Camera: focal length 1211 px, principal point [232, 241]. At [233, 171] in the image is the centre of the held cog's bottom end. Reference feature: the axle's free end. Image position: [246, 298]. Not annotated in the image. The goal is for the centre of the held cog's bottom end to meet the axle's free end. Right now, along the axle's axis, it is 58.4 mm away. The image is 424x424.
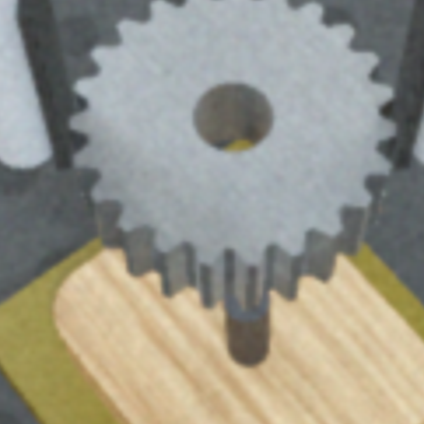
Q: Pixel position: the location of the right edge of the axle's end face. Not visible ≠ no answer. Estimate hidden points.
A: [271, 297]
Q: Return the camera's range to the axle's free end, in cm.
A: 22.2 cm
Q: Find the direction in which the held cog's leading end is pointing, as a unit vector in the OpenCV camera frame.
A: [0.00, 0.43, 0.90]
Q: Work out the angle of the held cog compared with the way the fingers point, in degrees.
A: 0.0°
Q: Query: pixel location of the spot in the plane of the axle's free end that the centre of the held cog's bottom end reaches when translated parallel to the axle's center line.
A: [240, 326]
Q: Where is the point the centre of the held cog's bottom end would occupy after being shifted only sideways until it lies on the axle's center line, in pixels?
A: [242, 137]
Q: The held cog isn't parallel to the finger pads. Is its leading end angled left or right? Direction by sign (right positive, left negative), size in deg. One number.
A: 0.0
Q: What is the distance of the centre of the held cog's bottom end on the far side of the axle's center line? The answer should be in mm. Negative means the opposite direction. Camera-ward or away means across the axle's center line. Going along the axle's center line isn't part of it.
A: -5
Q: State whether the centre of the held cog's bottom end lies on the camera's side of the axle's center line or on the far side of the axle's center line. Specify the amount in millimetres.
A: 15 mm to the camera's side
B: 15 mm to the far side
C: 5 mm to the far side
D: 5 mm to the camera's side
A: D
